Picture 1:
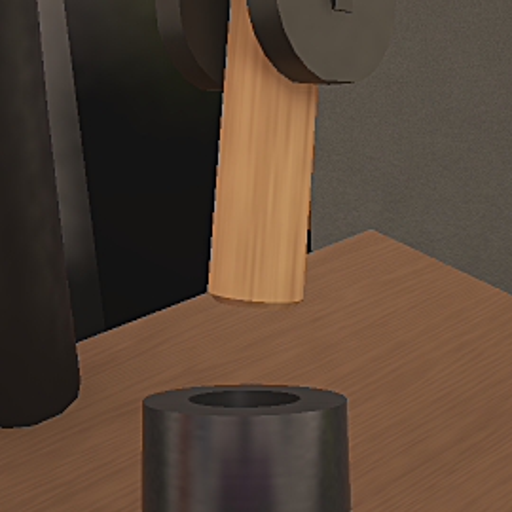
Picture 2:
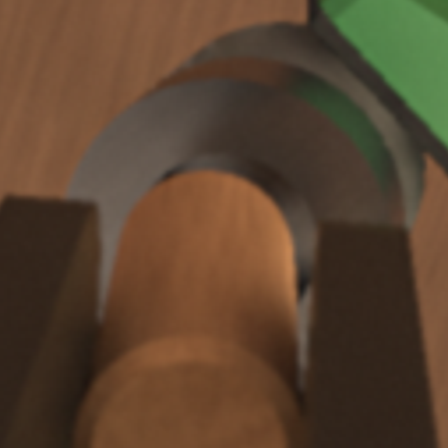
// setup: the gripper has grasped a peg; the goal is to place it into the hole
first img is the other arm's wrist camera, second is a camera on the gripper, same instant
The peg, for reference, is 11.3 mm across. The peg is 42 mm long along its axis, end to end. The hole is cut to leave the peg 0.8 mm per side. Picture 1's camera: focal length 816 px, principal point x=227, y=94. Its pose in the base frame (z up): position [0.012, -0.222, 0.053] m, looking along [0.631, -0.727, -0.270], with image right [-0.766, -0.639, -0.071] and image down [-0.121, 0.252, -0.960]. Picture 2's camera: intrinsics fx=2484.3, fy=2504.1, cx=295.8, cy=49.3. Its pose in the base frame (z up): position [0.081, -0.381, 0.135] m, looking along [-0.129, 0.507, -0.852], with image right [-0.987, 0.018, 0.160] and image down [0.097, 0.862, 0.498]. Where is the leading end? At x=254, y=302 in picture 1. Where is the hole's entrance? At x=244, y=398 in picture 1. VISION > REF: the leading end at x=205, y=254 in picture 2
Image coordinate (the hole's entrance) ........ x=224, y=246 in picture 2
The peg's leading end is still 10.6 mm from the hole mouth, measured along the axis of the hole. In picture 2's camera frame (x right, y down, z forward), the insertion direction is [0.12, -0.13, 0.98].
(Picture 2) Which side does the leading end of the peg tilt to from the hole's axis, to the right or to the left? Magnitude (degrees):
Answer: Left, 8 degrees
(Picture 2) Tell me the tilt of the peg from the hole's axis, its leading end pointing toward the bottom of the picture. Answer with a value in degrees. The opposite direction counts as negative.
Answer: -1
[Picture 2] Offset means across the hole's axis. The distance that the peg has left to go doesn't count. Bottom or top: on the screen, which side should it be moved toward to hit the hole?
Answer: bottom
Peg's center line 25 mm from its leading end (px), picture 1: x=269, y=93
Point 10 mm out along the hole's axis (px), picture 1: x=242, y=308
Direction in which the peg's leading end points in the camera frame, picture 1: [-0.08, 0.99, -0.10]
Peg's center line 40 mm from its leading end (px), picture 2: x=190, y=443
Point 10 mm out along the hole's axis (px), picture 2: x=201, y=278
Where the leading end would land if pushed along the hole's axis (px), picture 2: x=229, y=222
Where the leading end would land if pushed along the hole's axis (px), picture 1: x=256, y=396
